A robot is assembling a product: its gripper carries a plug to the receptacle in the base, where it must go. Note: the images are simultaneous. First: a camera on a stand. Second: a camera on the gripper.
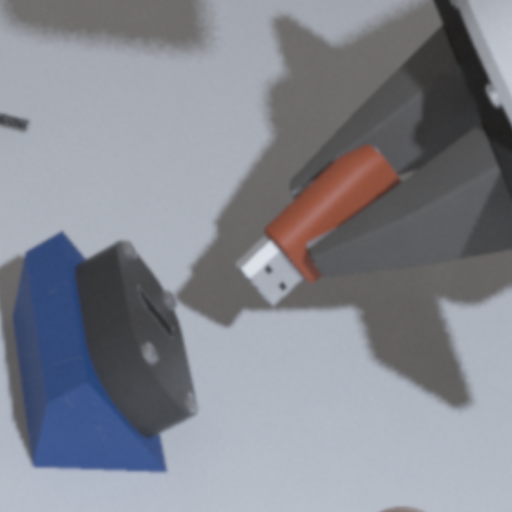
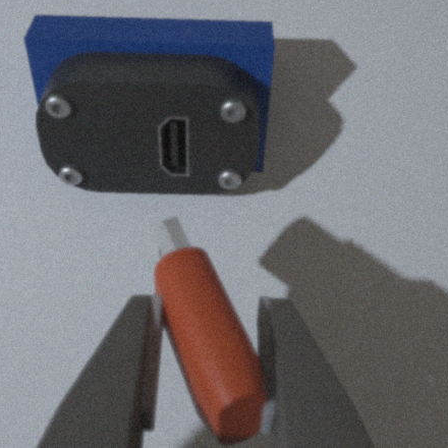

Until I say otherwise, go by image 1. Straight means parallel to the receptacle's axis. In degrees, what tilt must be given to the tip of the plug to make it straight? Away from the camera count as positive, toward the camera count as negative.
+15°

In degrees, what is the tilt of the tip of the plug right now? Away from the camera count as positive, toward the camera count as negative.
-15°

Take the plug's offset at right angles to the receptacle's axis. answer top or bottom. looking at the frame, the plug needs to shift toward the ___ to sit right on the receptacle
top

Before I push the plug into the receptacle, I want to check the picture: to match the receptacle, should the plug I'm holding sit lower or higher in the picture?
higher

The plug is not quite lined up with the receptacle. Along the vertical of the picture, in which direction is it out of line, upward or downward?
Downward

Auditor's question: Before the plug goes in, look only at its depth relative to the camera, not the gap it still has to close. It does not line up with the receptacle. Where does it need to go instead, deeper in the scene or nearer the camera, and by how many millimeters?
Nearer the camera, 3.9 mm

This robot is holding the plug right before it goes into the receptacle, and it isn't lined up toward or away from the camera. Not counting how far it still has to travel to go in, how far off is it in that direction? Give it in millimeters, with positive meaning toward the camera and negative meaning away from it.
-3.9 mm

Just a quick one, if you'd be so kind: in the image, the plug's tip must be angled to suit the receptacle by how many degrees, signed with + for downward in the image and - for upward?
-16°
